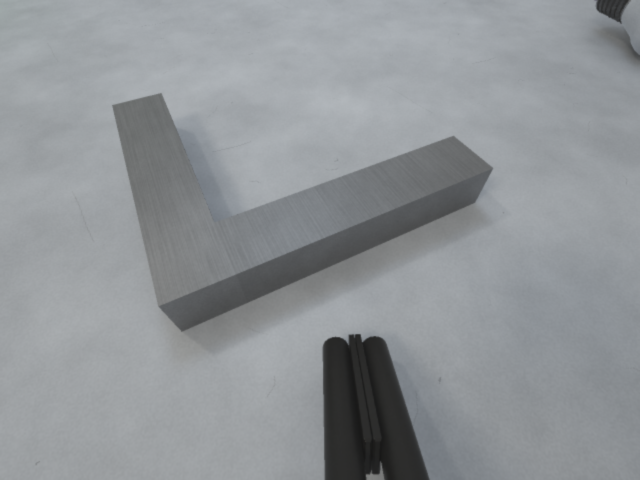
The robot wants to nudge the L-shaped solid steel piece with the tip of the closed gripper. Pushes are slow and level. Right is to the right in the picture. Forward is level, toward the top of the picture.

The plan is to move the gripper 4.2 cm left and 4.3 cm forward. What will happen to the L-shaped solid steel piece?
It slides, and turns clockwise by about 15° (seen from above).

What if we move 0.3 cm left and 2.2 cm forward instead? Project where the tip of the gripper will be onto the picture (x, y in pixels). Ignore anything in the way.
[342, 285]
